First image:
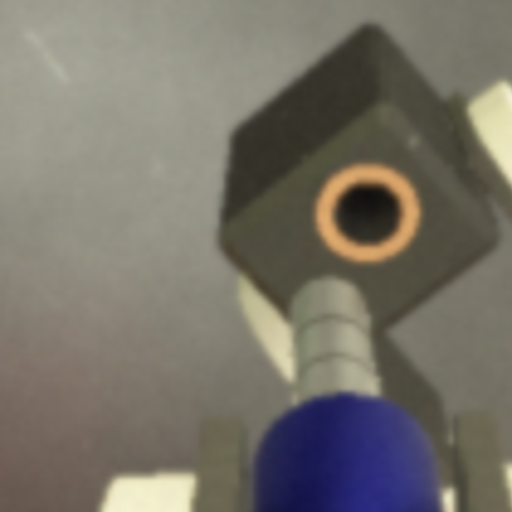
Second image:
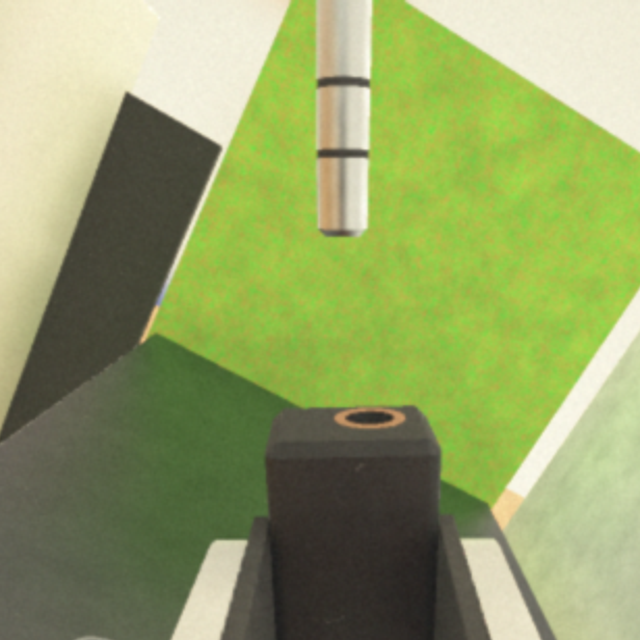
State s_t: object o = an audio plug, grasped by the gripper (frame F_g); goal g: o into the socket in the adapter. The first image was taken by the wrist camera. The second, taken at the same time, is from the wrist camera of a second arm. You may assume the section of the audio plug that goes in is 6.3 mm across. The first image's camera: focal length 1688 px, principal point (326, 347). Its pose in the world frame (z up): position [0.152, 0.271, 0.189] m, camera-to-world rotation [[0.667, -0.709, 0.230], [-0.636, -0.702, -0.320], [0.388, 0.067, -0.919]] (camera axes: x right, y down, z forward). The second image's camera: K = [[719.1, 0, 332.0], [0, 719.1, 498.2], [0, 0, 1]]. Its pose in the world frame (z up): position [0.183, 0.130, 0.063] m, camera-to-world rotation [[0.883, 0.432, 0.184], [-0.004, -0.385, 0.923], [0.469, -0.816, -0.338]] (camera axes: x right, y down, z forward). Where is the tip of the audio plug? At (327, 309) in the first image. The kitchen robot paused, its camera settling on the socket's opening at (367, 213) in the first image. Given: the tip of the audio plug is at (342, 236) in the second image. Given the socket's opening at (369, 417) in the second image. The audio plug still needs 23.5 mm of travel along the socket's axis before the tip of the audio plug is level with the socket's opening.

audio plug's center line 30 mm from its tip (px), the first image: (344, 475)
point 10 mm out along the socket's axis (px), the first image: (371, 249)
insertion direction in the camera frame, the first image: [-0.01, -0.40, 0.91]
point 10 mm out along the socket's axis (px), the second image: (369, 345)
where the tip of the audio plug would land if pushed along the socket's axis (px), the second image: (344, 413)
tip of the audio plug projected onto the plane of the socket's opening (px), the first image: (324, 216)
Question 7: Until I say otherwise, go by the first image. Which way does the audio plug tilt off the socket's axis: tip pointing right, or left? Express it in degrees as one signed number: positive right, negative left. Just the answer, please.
-1
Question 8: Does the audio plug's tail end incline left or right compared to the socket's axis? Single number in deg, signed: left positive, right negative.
-1
